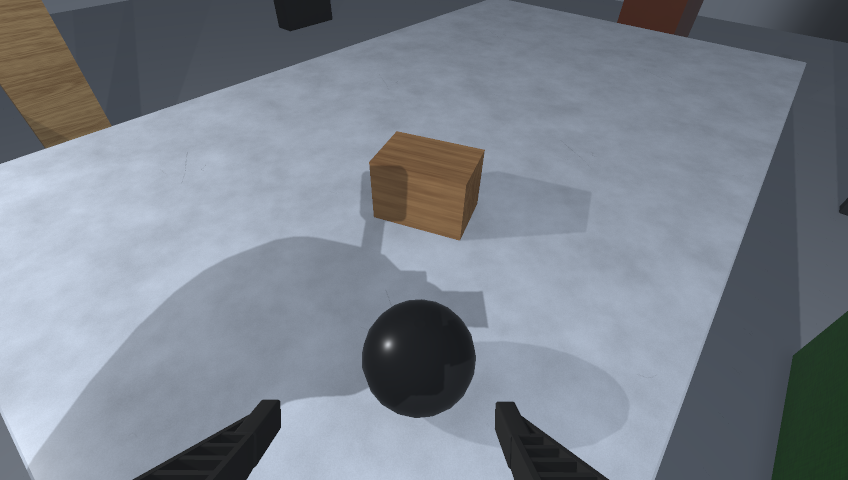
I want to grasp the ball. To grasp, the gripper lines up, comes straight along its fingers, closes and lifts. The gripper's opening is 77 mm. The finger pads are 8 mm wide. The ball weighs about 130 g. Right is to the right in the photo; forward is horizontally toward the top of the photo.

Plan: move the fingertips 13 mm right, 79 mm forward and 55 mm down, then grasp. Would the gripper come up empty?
Yes
